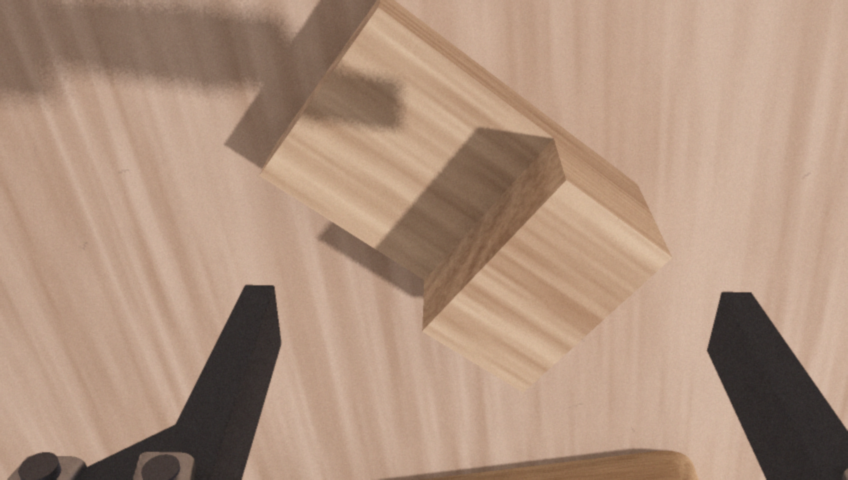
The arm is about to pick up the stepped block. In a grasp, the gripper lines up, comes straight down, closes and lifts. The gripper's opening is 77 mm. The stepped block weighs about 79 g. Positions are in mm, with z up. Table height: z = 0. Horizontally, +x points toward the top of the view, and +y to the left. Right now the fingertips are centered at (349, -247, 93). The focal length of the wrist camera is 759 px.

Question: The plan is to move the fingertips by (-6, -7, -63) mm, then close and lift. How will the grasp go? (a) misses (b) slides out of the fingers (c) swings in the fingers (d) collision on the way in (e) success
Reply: b
